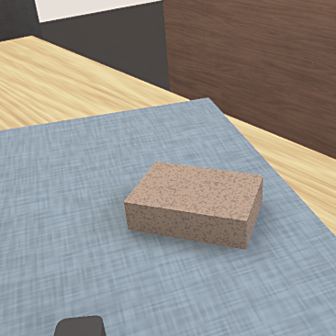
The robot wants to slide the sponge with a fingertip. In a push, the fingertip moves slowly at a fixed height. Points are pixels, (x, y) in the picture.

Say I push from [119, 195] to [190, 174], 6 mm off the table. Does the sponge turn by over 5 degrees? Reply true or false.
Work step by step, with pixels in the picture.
In the picture, it goes mostly right.
The center of mass is at [197, 201]. Projected to the push's height, it's at [197, 209].
The push's line passes above the center of mass.
Pushing right, above the center of mass, turns it clockwise.
Answer: true
